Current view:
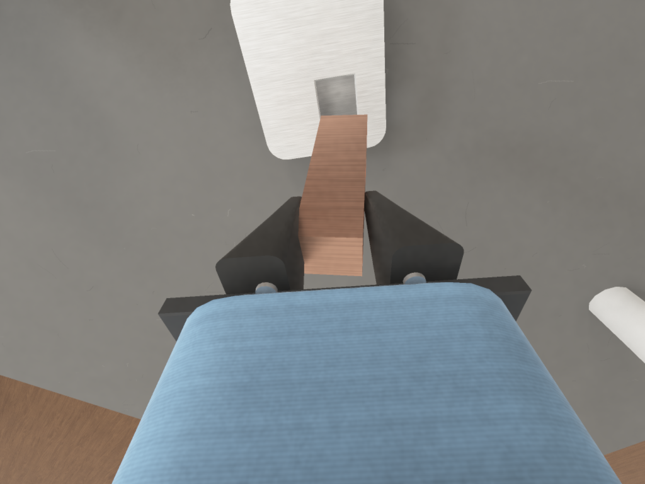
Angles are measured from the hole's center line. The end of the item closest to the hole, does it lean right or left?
It leans right.
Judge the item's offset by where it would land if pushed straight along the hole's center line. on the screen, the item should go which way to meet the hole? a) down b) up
b
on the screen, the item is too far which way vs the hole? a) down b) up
a
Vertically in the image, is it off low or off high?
Low
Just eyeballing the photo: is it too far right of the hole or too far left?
It's too far right.
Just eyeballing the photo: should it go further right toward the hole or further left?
It should go further left.
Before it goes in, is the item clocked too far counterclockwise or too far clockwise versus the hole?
clockwise
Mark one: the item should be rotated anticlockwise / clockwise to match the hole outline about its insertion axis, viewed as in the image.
anticlockwise
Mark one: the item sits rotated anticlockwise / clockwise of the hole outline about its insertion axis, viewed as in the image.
clockwise
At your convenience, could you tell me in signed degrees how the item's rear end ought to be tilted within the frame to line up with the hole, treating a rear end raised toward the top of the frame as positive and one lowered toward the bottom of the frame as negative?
+15°
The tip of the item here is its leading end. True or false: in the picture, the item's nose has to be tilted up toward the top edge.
False
